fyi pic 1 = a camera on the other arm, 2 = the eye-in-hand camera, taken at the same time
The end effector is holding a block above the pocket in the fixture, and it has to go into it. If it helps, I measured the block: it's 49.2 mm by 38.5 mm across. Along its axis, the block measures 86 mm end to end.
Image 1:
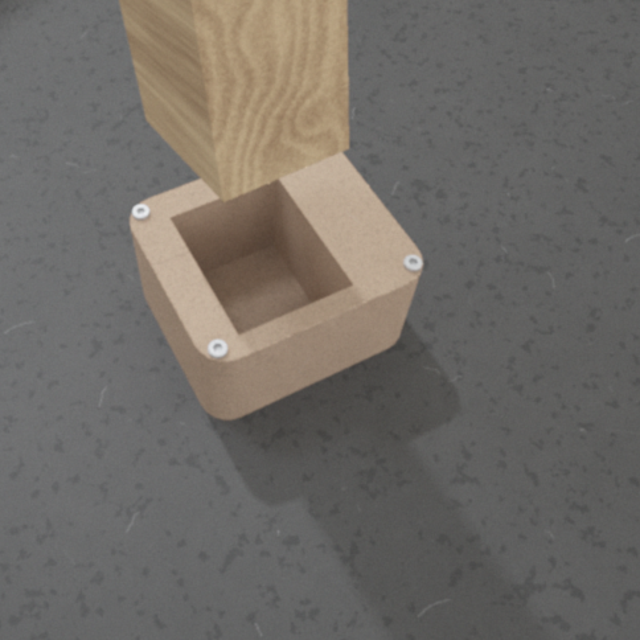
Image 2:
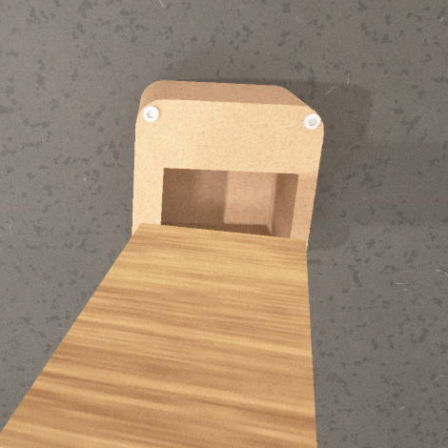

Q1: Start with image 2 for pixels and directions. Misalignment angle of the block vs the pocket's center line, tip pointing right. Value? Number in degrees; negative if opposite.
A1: 13
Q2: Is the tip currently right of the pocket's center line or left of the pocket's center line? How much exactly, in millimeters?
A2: left, 8 mm
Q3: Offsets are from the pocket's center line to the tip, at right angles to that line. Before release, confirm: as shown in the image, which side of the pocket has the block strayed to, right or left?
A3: Left
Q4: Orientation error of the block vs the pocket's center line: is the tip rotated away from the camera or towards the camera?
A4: away
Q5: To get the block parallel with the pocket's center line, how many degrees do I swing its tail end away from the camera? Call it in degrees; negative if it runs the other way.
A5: 4
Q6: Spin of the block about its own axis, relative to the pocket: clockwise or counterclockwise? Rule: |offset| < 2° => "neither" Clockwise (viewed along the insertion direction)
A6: counterclockwise
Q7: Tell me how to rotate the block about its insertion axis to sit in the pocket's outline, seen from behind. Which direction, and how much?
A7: Clockwise, 3 degrees
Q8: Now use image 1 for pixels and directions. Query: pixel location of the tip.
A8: [242, 134]
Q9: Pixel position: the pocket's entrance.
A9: [259, 250]
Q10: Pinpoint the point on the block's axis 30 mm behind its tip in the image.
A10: [229, 33]
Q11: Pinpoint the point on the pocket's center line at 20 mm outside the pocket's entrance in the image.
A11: [260, 211]
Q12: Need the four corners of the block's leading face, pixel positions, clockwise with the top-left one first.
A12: [146, 121], [258, 78], [349, 149], [223, 203]
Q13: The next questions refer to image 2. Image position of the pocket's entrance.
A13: [226, 220]
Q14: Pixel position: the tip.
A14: [218, 287]
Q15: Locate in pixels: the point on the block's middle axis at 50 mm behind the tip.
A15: [187, 406]
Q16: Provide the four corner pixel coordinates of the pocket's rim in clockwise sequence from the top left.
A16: [163, 167], [299, 173], [285, 269], [158, 263]
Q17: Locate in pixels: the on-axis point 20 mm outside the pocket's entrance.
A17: [233, 243]
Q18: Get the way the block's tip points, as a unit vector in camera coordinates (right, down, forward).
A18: [0.24, -0.29, 0.93]
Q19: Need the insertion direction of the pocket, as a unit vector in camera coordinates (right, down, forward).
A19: [0.00, -0.30, 0.95]
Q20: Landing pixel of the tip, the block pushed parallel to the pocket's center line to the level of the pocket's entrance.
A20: [206, 223]
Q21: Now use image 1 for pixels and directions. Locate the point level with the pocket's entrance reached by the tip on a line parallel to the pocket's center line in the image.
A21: [242, 235]
